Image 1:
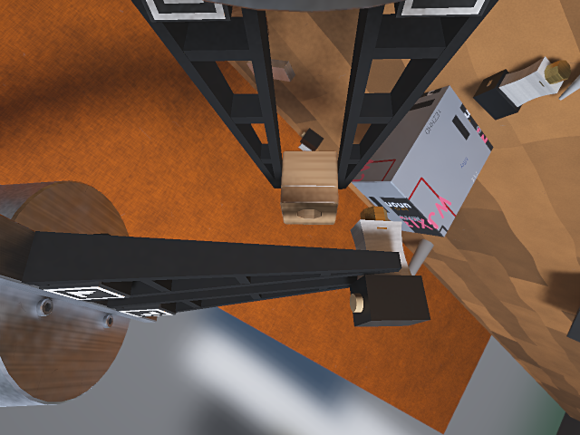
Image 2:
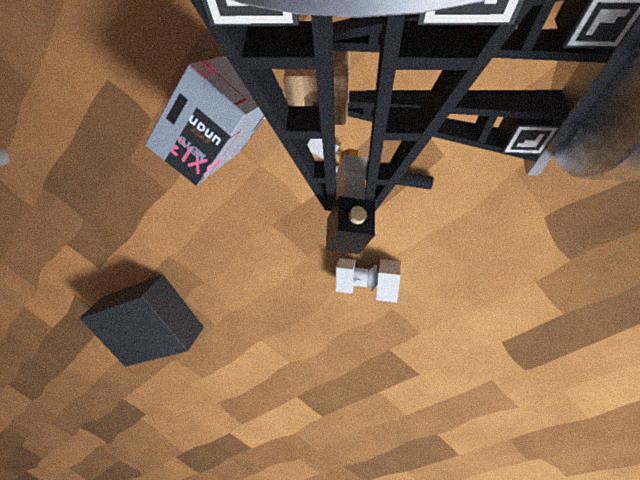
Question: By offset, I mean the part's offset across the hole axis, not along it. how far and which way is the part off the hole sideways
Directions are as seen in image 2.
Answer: 14.6 mm right

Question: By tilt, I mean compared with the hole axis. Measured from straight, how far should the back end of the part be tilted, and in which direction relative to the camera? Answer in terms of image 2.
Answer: 4°, toward the camera

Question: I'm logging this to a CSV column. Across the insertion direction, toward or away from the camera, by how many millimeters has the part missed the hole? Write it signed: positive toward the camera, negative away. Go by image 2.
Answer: -22.7
